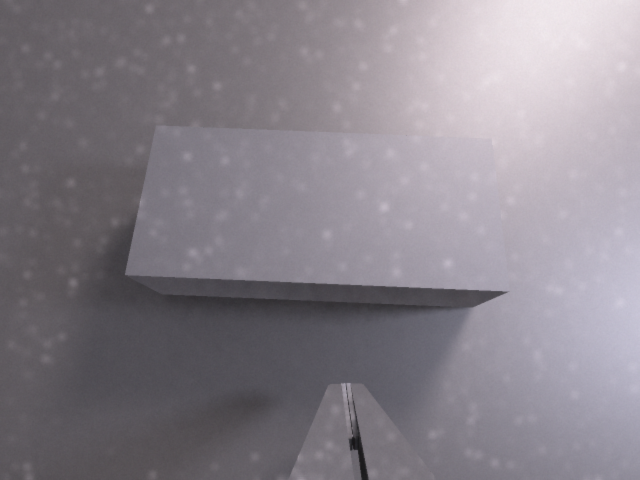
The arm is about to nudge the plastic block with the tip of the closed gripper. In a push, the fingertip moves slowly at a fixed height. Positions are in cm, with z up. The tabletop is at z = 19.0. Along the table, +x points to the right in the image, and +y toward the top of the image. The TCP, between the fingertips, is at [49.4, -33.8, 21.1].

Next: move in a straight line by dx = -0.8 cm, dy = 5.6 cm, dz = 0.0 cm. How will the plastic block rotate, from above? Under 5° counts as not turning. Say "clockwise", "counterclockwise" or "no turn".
no turn

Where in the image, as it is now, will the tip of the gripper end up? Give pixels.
[324, 240]

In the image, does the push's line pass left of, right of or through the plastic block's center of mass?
Through it

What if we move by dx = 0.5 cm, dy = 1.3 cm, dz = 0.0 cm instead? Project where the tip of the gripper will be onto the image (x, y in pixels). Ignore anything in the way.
[357, 352]

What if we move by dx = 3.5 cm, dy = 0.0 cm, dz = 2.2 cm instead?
[463, 390]

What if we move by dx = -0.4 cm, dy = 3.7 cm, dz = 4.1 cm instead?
[338, 258]

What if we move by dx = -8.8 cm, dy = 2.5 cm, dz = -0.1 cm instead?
[115, 320]

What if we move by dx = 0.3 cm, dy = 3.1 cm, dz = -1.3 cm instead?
[349, 307]
